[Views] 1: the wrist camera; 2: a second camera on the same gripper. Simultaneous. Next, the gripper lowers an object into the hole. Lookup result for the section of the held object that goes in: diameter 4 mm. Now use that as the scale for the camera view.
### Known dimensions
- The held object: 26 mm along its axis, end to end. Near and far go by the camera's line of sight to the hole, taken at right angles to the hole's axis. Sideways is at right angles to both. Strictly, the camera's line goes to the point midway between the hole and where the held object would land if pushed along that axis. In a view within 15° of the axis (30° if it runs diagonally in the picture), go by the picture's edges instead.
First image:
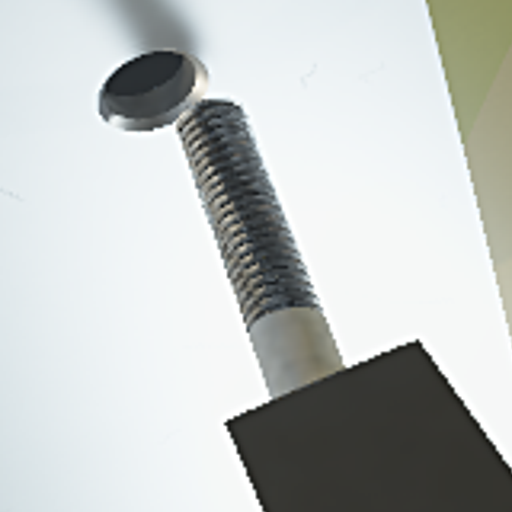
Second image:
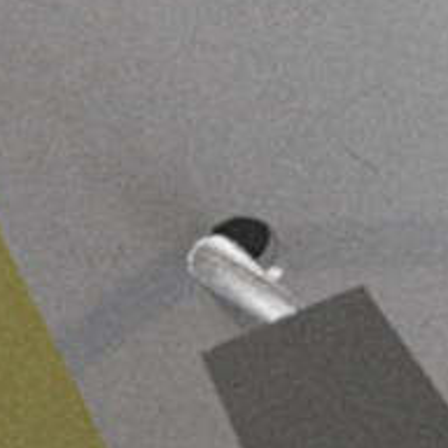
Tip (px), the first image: (209, 116)
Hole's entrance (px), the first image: (153, 91)
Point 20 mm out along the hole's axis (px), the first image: (302, 387)
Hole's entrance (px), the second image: (243, 253)
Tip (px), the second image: (215, 260)
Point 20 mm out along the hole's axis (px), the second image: (355, 424)
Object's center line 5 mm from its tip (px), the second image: (242, 288)
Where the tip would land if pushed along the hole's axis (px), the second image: (207, 247)
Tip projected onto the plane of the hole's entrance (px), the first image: (197, 93)

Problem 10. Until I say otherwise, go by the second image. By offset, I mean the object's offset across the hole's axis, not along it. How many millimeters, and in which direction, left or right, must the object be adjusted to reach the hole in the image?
2 mm, right

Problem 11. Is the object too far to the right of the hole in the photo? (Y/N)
N

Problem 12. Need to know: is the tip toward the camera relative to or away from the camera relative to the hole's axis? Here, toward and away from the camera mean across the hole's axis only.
Toward

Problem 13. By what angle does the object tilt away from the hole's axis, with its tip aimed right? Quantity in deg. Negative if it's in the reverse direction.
-7

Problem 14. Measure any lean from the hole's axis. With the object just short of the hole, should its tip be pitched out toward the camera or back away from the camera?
Out toward the camera
